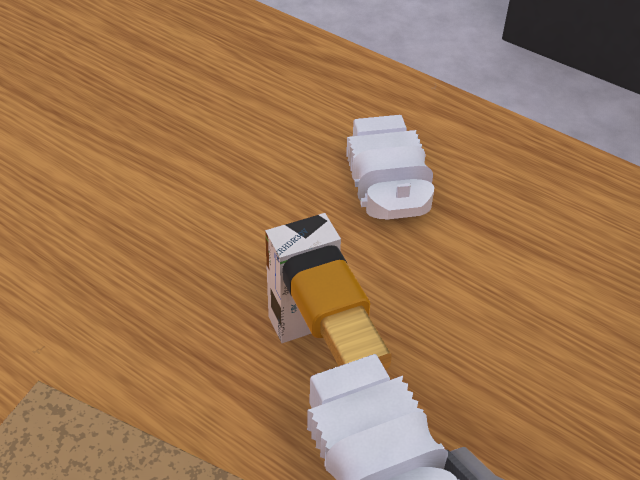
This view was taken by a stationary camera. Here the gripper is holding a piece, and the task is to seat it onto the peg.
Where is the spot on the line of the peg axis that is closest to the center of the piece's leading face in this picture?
(369,368)
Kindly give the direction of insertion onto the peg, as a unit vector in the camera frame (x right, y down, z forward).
[-0.39, -0.67, 0.63]
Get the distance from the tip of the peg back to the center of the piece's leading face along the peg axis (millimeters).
0.2 mm
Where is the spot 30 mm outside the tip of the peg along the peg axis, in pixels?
(413,446)
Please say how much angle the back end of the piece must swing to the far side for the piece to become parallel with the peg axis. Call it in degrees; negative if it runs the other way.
-0.5
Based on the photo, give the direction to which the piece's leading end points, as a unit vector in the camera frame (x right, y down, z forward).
[-0.39, -0.68, 0.62]
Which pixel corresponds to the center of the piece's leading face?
(342,378)
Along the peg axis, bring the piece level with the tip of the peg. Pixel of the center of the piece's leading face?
(342,378)
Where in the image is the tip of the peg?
(369,367)
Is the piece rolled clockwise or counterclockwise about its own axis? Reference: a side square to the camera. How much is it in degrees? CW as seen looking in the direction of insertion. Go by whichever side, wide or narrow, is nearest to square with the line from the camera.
Clockwise, 17.4°
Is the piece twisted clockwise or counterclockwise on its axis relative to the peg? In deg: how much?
0.0°
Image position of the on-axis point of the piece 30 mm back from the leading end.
(385,459)
